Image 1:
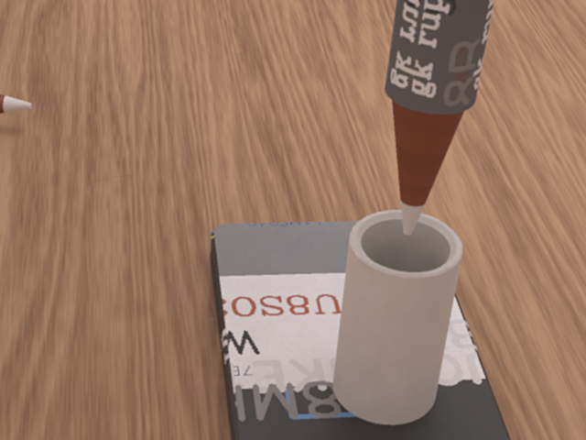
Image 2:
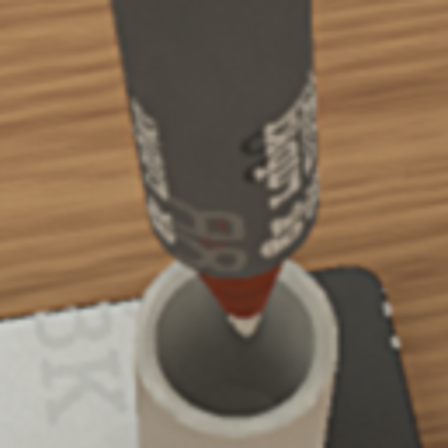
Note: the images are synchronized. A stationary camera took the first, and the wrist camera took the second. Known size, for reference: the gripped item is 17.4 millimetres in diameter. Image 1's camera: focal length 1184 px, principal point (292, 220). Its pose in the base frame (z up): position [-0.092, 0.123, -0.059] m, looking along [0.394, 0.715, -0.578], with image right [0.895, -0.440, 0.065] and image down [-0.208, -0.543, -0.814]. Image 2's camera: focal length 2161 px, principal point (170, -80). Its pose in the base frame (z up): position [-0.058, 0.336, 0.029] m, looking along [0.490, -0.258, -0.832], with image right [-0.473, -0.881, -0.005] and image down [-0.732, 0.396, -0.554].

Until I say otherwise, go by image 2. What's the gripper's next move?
Swing the gripped item's rear end 4° to the right, pivoting on its lower end. Shift the gripped item 1 mm to the left. Then slide it straight in.
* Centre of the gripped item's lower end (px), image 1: (407, 233)
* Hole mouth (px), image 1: (406, 241)
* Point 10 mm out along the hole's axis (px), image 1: (412, 201)
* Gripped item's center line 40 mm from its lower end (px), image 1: (436, 51)
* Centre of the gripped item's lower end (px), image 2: (246, 327)
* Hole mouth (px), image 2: (235, 337)
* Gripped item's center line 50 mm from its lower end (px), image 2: (222, 107)
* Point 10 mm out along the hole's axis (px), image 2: (236, 301)
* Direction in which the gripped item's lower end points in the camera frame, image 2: [0.07, 0.57, 0.82]
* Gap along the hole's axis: 3 mm
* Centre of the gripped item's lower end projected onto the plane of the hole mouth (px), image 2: (246, 338)
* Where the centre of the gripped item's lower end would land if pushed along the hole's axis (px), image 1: (406, 244)
